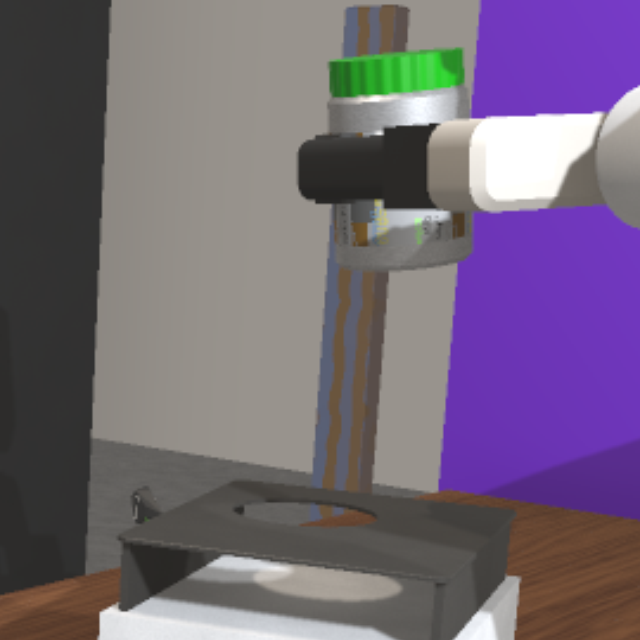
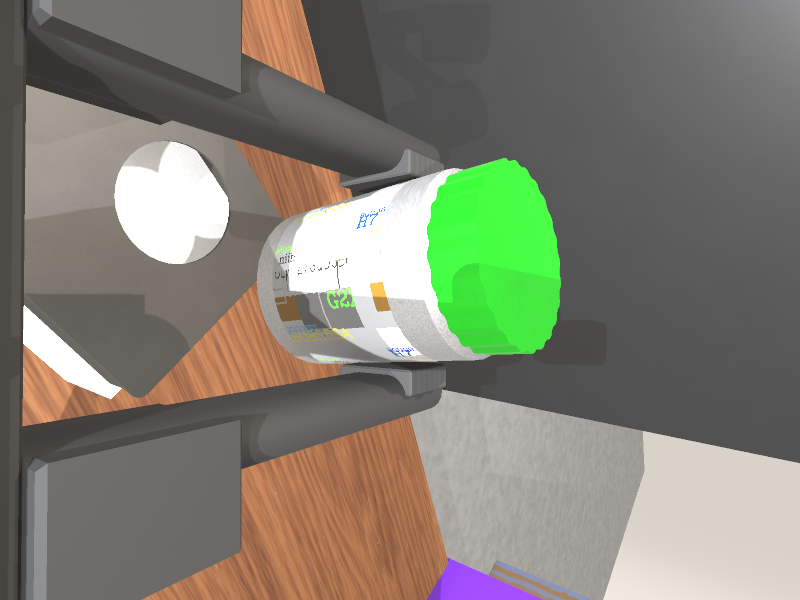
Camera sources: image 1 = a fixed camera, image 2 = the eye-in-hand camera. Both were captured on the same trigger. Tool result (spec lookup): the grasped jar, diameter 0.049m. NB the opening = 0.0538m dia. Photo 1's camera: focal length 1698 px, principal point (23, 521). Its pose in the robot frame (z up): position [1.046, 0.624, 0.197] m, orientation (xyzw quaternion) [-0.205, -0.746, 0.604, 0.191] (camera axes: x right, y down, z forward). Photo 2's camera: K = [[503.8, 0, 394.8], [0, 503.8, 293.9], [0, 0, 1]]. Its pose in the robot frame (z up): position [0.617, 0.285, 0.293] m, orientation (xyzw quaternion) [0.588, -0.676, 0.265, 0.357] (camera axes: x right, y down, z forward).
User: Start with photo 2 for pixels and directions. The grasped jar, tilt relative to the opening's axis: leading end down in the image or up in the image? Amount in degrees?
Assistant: 9° down

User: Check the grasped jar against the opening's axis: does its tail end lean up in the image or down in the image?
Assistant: up

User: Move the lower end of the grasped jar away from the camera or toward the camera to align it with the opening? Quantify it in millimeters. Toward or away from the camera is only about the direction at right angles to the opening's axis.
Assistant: 6 mm away

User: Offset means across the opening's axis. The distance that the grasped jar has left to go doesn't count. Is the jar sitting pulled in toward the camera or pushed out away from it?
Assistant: Pulled in toward the camera, 6 mm.

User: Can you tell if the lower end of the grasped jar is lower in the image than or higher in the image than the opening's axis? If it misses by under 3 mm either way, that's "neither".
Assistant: lower

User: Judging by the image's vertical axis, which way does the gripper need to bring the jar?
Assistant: Up
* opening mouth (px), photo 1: (304, 512)
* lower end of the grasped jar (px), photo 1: (404, 261)
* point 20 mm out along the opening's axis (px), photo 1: (308, 458)
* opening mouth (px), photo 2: (178, 203)
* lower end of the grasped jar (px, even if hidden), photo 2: (315, 288)
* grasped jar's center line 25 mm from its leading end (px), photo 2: (373, 279)
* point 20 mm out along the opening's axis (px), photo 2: (203, 201)
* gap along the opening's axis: 93 mm
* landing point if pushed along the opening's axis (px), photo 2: (168, 276)
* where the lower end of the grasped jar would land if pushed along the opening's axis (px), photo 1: (384, 510)
